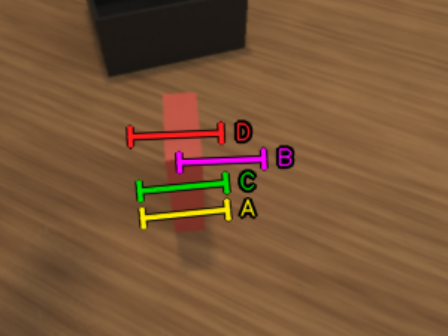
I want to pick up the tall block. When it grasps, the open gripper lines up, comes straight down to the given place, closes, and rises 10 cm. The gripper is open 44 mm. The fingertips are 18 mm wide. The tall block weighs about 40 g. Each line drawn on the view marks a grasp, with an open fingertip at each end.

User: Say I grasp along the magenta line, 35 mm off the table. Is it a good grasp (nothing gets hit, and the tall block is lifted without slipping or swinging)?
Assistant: No.
